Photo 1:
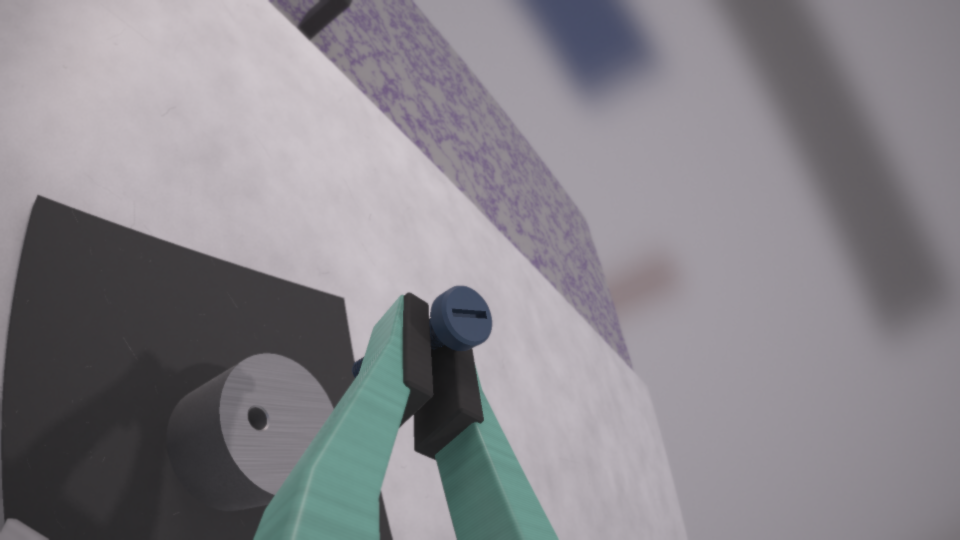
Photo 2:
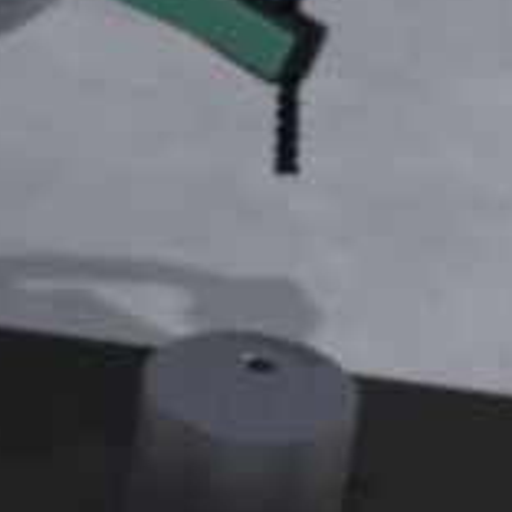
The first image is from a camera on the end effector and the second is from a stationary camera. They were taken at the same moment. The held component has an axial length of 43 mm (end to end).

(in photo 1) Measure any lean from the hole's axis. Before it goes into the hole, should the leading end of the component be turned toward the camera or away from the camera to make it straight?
toward
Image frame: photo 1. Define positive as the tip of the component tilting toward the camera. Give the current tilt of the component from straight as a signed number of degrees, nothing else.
-20
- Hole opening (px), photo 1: (258, 418)
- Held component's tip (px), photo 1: (362, 371)
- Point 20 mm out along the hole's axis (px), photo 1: (297, 401)
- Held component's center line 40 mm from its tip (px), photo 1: (459, 319)
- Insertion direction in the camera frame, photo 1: [-0.82, 0.43, 0.37]
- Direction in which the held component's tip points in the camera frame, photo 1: [-0.63, 0.40, 0.67]
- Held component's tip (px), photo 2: (286, 174)
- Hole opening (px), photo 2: (259, 363)
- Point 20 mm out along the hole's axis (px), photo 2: (271, 285)
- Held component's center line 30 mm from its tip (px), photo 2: (290, 35)
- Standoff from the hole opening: 47.1 mm
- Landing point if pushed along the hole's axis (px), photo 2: (259, 362)
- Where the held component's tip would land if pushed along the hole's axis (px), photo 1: (257, 418)
